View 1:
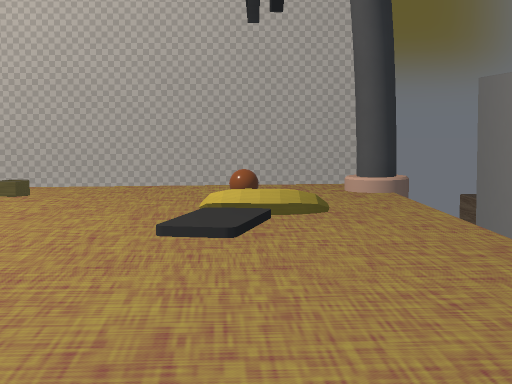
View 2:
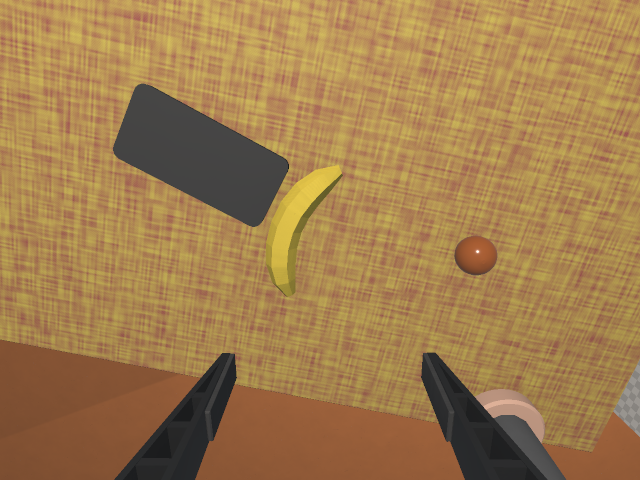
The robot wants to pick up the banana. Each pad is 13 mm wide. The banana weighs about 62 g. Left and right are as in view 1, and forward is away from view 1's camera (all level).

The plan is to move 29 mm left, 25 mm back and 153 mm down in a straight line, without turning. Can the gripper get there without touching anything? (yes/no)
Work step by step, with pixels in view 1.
Path of the gripper's tip: [264, 17] to [238, 160]
Height above the table: 210 mm to 57 mm
Nothing is in the way.
Answer: yes
